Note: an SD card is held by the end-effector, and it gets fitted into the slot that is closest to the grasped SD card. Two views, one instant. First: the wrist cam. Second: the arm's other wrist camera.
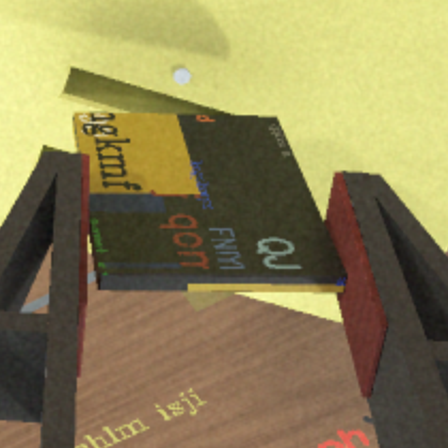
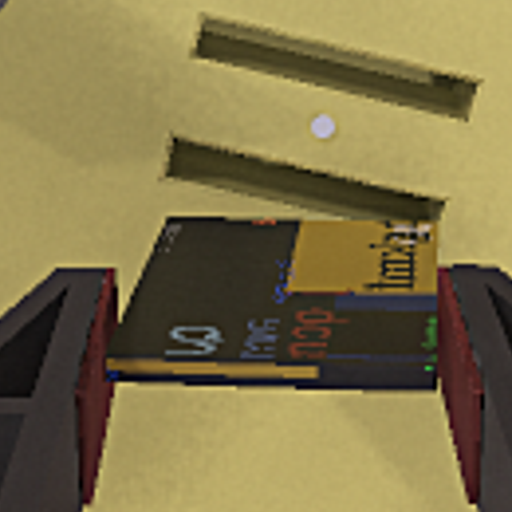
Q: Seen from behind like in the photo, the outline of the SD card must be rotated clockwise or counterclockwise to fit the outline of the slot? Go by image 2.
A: clockwise

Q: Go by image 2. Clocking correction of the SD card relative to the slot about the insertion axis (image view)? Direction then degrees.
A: CW 14 deg

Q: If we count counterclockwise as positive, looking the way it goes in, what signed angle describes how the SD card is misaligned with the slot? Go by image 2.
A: 14°

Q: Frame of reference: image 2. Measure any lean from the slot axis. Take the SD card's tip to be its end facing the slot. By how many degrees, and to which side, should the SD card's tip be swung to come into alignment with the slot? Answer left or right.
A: 6 degrees, left

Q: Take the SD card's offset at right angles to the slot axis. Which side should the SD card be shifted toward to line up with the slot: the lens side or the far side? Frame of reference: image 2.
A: the lens side

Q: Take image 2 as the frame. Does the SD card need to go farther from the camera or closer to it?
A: Closer to the camera, by 1.9 mm.
